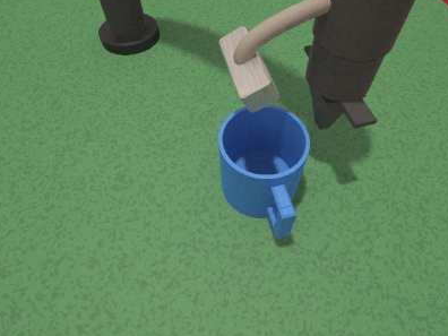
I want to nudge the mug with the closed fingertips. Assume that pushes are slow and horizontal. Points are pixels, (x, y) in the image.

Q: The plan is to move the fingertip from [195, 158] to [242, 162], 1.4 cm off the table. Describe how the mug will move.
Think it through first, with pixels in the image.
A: In the image, it goes mostly right.
The center of mass is at [262, 170]. Projected to the push's height, it's at [261, 179].
The push's line passes above the center of mass.
Pushing right, above the center of mass, turns it clockwise.
Answer: It slides, and turns clockwise by about 10° (seen from above).
